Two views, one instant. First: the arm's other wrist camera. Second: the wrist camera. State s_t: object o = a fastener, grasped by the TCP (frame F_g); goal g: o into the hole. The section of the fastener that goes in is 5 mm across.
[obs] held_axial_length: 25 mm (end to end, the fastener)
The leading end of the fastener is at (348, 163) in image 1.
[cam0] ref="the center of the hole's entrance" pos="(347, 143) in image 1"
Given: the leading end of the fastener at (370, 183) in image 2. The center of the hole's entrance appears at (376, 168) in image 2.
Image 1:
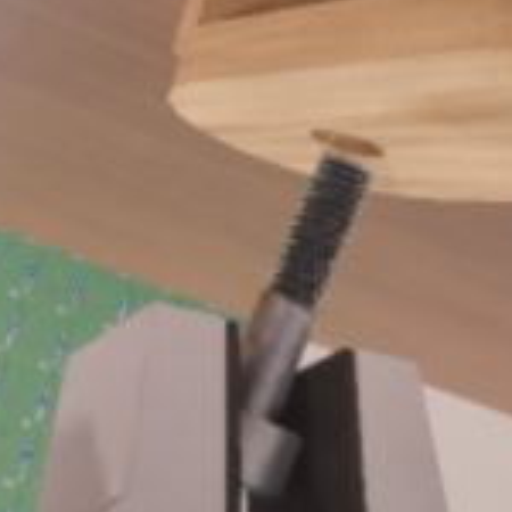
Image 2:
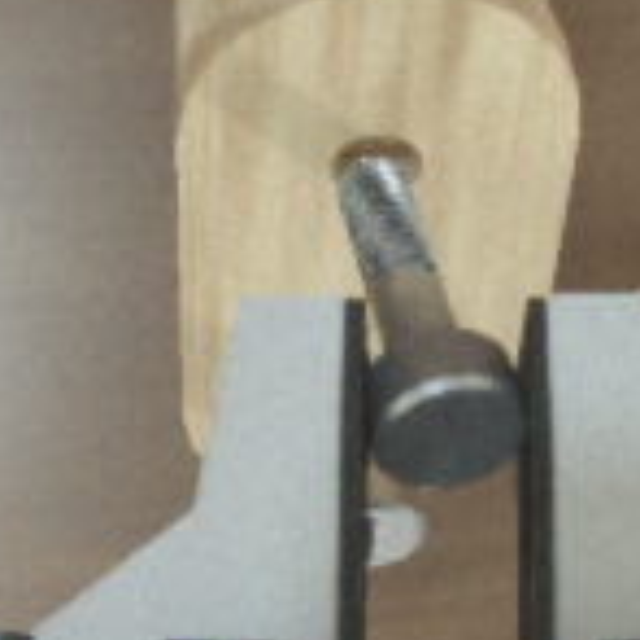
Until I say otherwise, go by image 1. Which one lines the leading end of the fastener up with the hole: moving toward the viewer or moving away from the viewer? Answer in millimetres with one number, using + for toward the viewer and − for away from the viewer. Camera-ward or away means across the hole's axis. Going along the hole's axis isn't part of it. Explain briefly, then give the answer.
Image 1: tip at (348, 163), hole at (347, 143)
Image 2: tip at (370, 183), hole at (376, 168)
Let g be the gap along the axis, d the offset away from image 1's camera, and s the offset to the right in image 1
s ≈ 0.4 mm
In image 1 it looks 1.5 mm out along the axis: 0.97 g + 0.23 d = 1.5
In image 2 it looks 1.0 mm out along the axis: 0.72 g - 0.61 d + 0.33 s = 1.0
Solving: g = 1.5 mm, d = 0.3 mm
So: 0.3
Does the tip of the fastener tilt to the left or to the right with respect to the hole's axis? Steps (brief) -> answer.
Tip at (348, 163)
20 mm back along its center line: (247, 405)
If it were straight, that would be at (289, 423)
The difference has a component of 44.7 px to the left
At about 13.42 px/mm, that's 44.7 / 13.42 = 3.3 mm
Its back end leans asin(3.3 / 20) = 9° that way, so its tip points to the right
So: Right
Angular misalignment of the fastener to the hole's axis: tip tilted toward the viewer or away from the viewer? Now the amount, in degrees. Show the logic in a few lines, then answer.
If it were straight, the fastener would be seen about 77° from end-on
It's seen about 81° from end-on
Its back end leans 81 - 77 = 4° away from the viewer, so its tip points toward the viewer
So: Toward, 4°
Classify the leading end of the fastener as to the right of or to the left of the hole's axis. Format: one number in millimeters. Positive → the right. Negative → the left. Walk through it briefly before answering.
Tip at (348, 163), hole at (347, 143)
Gap along the axis ≈ 1.5 mm
Pushed straight in, it lands at (352, 145)
Its miss has a component of 5.4 px to the right
Scale that way ≈ 12.41 px/mm
Offset = 5.4 / 12.41 = 0.4 mm
So: 0.4
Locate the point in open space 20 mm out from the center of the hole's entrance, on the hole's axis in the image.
(288, 400)
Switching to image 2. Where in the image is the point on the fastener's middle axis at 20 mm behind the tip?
(434, 382)
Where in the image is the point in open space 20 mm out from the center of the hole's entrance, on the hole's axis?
(405, 398)
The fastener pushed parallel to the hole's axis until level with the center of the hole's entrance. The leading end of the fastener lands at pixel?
(369, 168)
